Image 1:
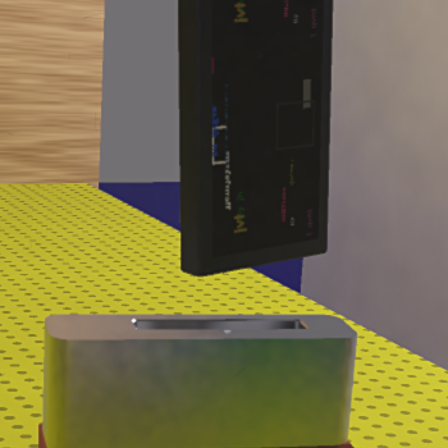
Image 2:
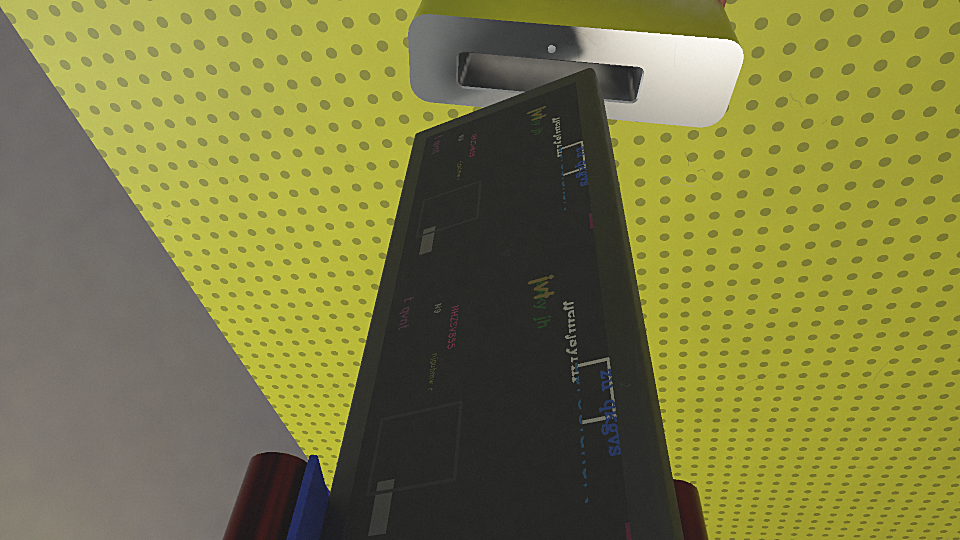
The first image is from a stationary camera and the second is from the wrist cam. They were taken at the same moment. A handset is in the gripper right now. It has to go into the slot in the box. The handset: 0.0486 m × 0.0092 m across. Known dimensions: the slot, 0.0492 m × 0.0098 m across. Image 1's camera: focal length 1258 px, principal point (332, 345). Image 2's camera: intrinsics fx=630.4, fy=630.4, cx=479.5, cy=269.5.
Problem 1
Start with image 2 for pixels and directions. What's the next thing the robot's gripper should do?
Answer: Tilt the handset's tail end 3° left, pivoting on its leading end. Roll it 26° clockwise, as seen from its tail end. Move the handset 9.8 mm right and 2.8 mm to the near side. Then slide it straight in.
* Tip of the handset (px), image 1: (256, 262)
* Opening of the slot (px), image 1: (221, 324)
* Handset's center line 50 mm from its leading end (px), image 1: (257, 84)
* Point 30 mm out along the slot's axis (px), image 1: (227, 220)
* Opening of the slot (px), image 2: (548, 77)
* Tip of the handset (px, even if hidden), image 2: (505, 116)
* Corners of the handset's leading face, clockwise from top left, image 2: (416, 134), (591, 68), (601, 96), (430, 158)
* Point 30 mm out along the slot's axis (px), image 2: (543, 136)
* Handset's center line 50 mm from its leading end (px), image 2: (500, 246)
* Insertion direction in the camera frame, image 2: [0.11, -0.68, 0.72]
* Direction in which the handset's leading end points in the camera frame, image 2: [0.05, -0.69, 0.72]
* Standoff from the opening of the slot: 17.7 mm
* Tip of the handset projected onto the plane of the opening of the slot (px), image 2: (511, 83)
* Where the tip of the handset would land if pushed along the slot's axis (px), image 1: (252, 321)

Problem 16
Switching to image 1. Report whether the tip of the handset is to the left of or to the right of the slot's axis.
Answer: Right

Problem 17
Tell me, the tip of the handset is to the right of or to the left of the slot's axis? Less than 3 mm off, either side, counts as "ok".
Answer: Right

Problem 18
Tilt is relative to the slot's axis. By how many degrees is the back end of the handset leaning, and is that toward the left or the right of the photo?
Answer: 3°, toward the left.

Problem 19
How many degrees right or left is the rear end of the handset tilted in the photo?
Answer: 3° left.
